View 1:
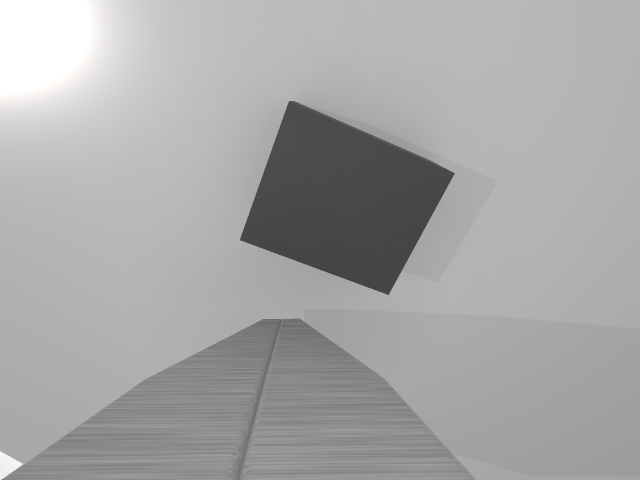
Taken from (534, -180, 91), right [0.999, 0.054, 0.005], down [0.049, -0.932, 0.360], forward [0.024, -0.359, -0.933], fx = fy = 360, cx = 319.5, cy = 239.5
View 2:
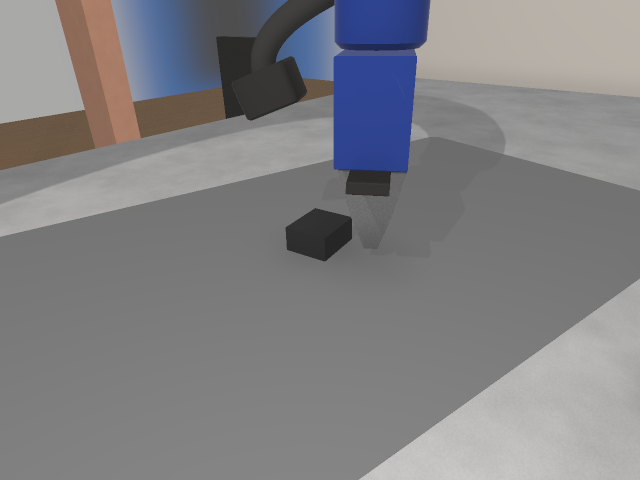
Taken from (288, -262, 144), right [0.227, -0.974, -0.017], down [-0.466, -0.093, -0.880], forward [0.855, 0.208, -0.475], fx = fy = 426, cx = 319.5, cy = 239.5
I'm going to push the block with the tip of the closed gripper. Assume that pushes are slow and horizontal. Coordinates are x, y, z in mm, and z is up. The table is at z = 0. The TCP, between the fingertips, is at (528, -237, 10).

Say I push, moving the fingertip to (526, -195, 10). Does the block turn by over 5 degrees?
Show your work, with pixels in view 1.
The push goes from (282, 330) to (274, 172).
In view 1, it goes mostly up.
The center of mass is at (341, 197).
The push's line passes left of the center of mass.
Pushing up, left of the center of mass, turns it clockwise.
Answer: Yes
